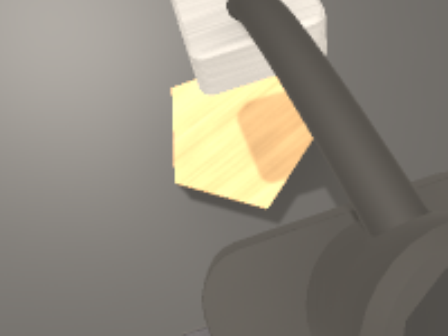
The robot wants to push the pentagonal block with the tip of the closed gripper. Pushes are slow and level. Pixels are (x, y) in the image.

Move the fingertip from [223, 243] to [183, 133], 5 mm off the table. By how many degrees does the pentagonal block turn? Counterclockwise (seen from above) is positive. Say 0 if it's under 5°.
-38
